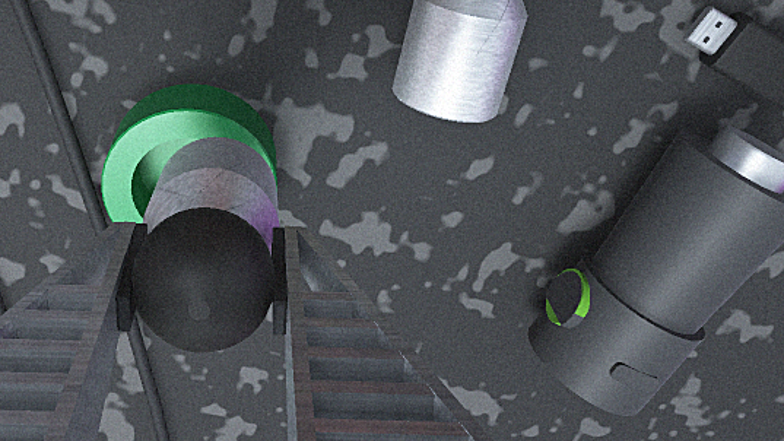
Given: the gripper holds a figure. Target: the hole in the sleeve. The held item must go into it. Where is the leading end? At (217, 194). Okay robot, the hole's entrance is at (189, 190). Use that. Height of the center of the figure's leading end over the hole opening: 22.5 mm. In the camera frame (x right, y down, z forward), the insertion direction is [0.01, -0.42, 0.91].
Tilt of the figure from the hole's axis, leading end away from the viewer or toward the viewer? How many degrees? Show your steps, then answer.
If it were straight, the figure would be seen about 29° from end-on
It's seen about 18° from end-on
Its tail end leans 29 - 18 = 11° toward the viewer, so its leading end points away from the viewer
Final answer: 11° away

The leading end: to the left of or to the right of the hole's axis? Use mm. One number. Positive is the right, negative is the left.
5.6

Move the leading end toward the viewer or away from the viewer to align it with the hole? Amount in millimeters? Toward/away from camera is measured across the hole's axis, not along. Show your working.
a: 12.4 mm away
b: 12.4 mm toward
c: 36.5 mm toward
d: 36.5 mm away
Leading end at (217, 194), hole at (189, 190)
Gap along the axis ≈ 22.5 mm
Pushed straight in, it lands at (222, 142)
Its miss has a component of 53.0 px toward the viewer
Scale that way ≈ 4.26 px/mm
Offset = 53.0 / 4.26 = 12.4 mm
Final answer: a

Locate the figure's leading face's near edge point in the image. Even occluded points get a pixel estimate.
(225, 139)

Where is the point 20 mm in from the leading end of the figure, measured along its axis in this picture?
(211, 232)

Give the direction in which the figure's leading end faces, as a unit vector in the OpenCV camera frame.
[0.00, -0.24, 0.97]

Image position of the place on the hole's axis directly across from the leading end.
(179, 248)
